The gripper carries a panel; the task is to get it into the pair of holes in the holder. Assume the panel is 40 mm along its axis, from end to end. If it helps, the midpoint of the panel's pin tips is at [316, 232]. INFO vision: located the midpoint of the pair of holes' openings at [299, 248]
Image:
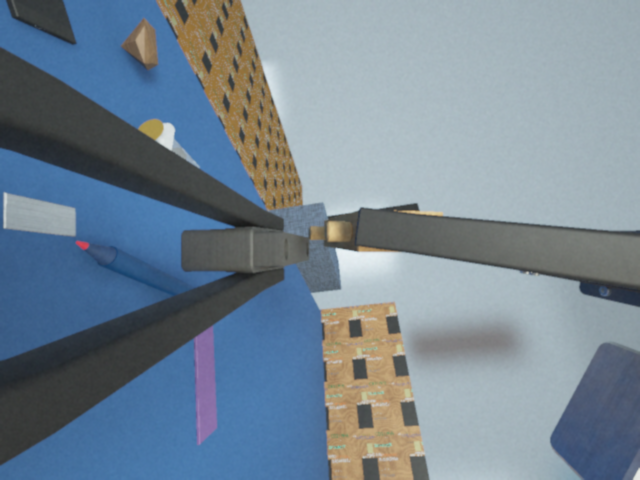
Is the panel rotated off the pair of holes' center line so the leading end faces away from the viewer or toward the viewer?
Toward

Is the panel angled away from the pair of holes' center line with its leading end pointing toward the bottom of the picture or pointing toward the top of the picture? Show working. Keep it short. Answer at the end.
Leading end at [316, 232]
10 mm back along its center line: [338, 232]
If it were straight, that would be at [339, 231]
The difference has a component of 0.6 px toward the bottom of the picture
At about 2.33 px/mm, that's 0.6 / 2.33 = 0.3 mm
Its tail end leans asin(0.3 / 10) = 2° that way, so its leading end points toward the top of the picture
=> Up

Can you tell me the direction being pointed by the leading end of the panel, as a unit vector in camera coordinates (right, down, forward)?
[-0.99, -0.01, -0.17]

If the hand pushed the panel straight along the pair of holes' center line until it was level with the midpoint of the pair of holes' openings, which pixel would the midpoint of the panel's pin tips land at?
[299, 232]
